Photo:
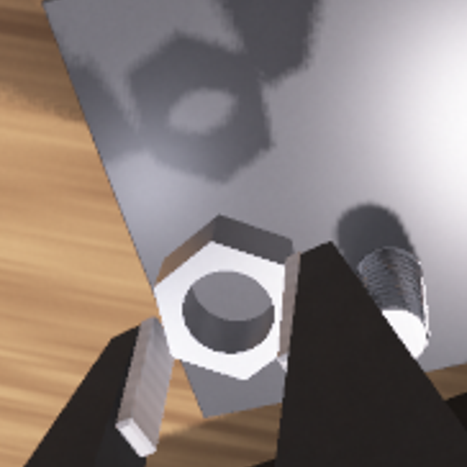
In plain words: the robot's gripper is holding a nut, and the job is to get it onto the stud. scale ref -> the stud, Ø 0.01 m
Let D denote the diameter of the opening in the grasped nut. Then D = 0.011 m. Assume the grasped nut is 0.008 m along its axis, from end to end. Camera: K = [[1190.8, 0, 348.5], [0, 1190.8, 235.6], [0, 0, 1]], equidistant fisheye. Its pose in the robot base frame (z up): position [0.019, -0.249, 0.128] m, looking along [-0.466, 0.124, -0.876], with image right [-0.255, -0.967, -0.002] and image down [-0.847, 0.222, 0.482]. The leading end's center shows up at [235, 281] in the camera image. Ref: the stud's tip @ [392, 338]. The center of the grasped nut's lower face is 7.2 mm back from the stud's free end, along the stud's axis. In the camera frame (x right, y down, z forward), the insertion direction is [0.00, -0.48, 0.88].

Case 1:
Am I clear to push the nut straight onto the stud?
No. Swing the nut's tail end 5° away from the camera, pivoting on its leading end. Shift the nut 21 mm right and 12 mm away from the camera. Then guide it straight on.

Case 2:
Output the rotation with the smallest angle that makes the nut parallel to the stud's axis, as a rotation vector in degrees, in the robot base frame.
[-1, -5, 0]

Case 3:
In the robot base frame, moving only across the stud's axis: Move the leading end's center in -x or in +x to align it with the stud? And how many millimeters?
18 mm -x

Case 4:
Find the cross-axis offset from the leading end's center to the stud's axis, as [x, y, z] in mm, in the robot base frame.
[-17.8, -15.9, 0.0]
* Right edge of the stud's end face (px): [428, 339]
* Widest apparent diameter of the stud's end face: 71 px
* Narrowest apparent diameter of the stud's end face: 59 px
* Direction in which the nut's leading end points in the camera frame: [0.01, -0.40, 0.92]
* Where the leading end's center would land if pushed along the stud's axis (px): [239, 253]
